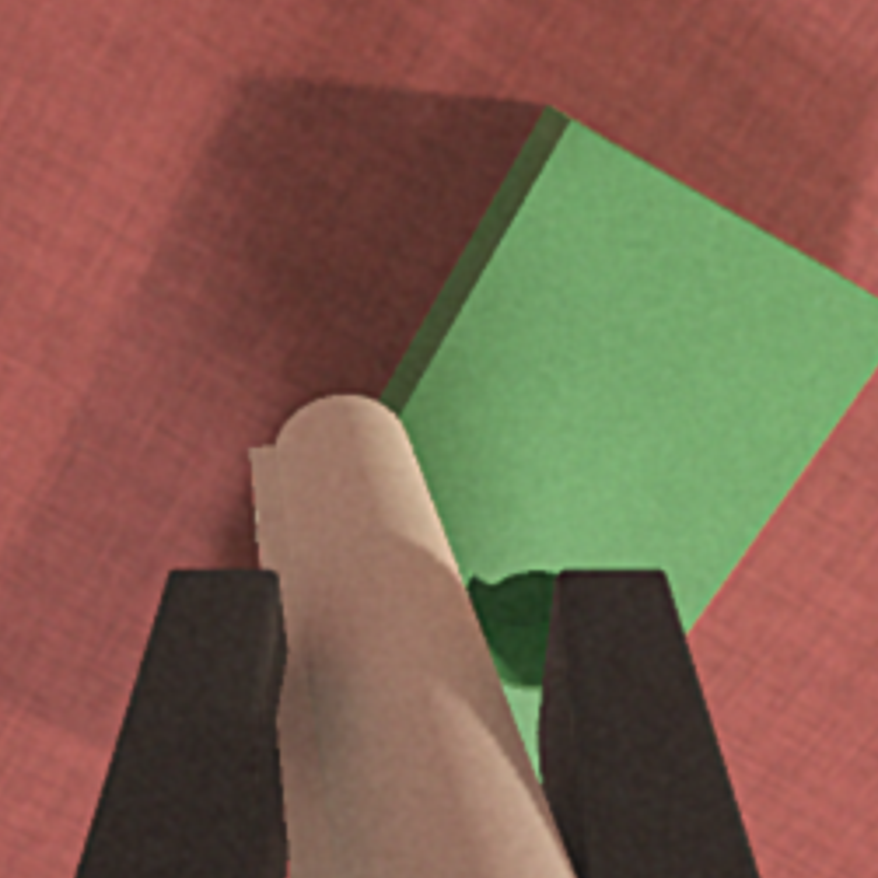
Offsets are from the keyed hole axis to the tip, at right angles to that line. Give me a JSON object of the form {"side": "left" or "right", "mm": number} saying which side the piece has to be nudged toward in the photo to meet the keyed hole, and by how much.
{"side": "right", "mm": 21}
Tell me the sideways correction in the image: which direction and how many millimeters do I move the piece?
Right, 21 mm
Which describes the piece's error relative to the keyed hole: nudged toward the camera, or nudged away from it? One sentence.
It's nudged toward the camera.
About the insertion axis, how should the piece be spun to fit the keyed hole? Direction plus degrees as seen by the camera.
CW 29°
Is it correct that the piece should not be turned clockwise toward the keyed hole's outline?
No
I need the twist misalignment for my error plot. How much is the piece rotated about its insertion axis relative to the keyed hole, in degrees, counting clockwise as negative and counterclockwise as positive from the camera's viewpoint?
29°
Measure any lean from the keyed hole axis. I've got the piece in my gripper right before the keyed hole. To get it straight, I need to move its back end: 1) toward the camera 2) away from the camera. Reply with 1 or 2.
1
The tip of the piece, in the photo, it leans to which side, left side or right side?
left
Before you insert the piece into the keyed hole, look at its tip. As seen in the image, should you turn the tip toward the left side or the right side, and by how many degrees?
The right side, 10 degrees
